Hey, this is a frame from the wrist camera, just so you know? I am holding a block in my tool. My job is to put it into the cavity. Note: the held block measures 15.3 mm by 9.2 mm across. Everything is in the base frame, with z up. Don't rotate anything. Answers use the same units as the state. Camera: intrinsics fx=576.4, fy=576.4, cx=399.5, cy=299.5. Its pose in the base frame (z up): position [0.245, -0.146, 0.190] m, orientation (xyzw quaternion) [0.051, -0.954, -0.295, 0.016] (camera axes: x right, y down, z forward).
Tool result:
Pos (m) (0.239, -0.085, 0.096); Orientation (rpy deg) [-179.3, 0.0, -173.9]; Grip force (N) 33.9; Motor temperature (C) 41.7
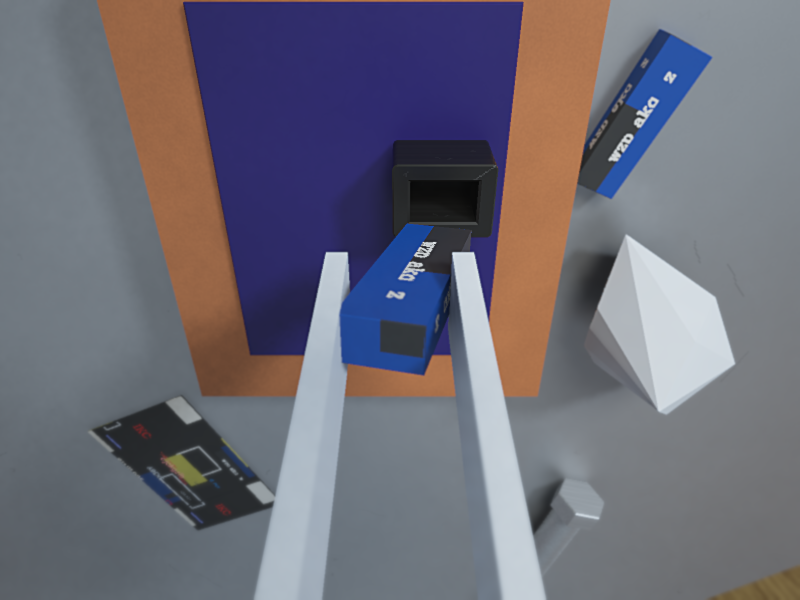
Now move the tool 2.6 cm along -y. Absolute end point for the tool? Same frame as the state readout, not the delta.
(0.239, -0.111, 0.096)
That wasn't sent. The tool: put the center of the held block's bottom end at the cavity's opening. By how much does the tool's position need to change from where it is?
(-0.002, -0.003, -0.017)
